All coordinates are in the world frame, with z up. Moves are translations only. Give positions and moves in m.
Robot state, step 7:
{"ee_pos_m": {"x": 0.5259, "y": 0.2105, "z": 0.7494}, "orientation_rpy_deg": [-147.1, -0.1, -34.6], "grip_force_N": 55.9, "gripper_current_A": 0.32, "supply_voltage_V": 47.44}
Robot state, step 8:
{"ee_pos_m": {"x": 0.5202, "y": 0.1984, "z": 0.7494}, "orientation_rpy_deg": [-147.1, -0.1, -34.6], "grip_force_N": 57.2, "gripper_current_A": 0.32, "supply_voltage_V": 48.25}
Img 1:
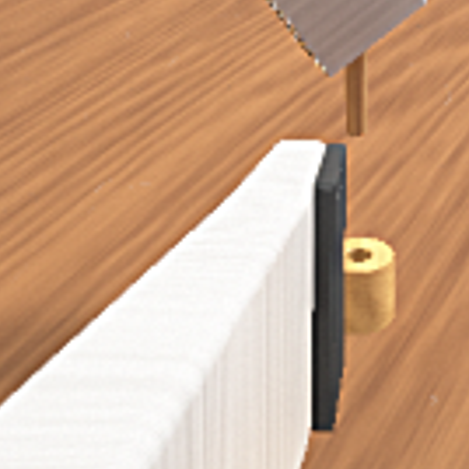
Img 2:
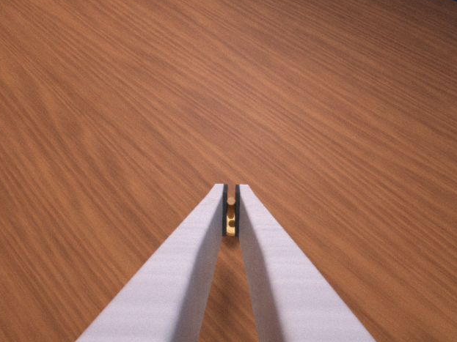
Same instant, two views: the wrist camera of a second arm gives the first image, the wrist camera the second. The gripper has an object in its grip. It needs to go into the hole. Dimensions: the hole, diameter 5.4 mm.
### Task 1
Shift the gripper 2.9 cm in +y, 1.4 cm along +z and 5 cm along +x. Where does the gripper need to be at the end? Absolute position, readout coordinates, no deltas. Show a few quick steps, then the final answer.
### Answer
Now at {"x": 0.5202, "y": 0.1984, "z": 0.7494}
Move by {"x": 0.0500, "y": 0.0290, "z": 0.0140}
x: 0.5202 + 0.0500 = 0.5702
y: 0.1984 + 0.0290 = 0.2274
z: 0.7494 + 0.0140 = 0.7634
Final answer: {"x": 0.5702, "y": 0.2274, "z": 0.7634}
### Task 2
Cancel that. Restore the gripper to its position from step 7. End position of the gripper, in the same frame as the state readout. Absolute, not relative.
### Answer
{"x": 0.5259, "y": 0.2105, "z": 0.7494}
